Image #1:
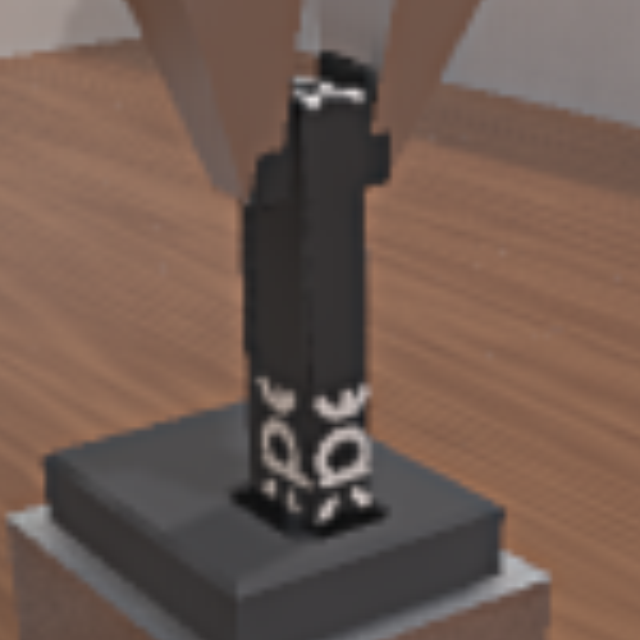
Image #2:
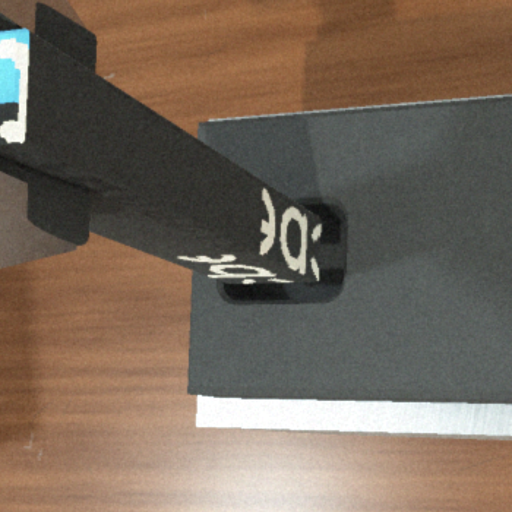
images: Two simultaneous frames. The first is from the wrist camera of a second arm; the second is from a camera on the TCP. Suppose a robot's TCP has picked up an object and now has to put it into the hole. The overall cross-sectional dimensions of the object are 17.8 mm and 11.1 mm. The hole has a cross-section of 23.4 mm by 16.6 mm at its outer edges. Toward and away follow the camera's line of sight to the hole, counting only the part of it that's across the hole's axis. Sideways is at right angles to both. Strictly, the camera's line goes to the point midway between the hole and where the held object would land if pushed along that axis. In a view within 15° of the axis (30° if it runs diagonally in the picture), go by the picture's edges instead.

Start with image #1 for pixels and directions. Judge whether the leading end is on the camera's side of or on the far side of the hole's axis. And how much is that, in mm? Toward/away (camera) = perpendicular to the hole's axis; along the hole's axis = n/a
Camera's side, 0.3 mm
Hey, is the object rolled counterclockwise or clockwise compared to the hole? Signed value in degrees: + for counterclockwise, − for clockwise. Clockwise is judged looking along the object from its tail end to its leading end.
0
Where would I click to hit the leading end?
[309, 496]
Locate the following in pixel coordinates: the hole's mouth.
[305, 502]
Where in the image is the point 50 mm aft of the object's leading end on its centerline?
[300, 185]
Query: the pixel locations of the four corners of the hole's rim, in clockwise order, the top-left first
[221, 490], [307, 465], [392, 514], [303, 543]
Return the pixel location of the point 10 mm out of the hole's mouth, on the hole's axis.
[304, 443]
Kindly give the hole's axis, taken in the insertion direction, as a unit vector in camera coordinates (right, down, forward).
[0.02, 0.92, 0.39]
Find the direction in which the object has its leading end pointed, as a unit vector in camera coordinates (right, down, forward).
[0.02, 0.92, 0.39]
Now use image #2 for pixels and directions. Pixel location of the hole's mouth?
[280, 251]
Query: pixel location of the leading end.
[275, 251]
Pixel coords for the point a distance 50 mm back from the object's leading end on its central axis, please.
[59, 145]
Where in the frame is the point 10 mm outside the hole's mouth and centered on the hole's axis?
[250, 236]
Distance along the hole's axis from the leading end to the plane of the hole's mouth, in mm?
1.0 mm
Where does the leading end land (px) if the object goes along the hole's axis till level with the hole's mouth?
[278, 253]
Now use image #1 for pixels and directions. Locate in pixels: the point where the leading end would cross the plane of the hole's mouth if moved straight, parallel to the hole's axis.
[309, 503]
